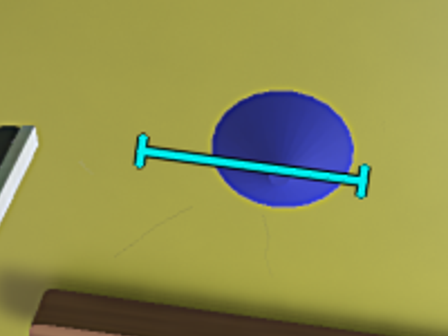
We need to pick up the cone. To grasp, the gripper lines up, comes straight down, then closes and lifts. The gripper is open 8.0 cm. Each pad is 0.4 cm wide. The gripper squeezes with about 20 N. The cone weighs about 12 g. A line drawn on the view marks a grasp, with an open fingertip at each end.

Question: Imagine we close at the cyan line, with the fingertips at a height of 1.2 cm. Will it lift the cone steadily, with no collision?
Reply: No
